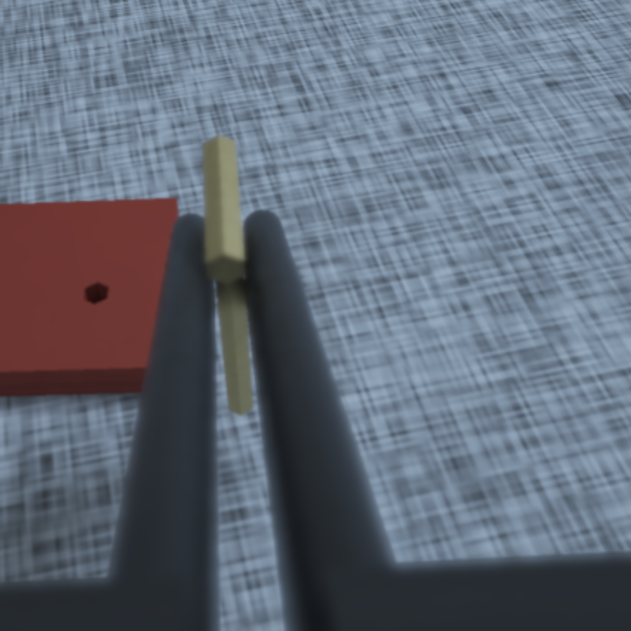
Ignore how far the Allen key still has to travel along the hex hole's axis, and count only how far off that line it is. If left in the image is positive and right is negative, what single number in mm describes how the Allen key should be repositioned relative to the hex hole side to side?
+24.3 mm
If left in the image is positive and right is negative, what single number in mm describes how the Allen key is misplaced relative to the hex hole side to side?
-24.3 mm
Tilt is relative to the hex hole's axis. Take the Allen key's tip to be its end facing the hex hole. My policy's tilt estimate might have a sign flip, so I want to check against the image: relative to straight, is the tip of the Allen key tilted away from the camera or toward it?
The tip is tilted toward the camera.
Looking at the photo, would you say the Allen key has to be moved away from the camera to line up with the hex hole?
Yes
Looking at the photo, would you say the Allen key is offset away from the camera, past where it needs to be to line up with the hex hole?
No
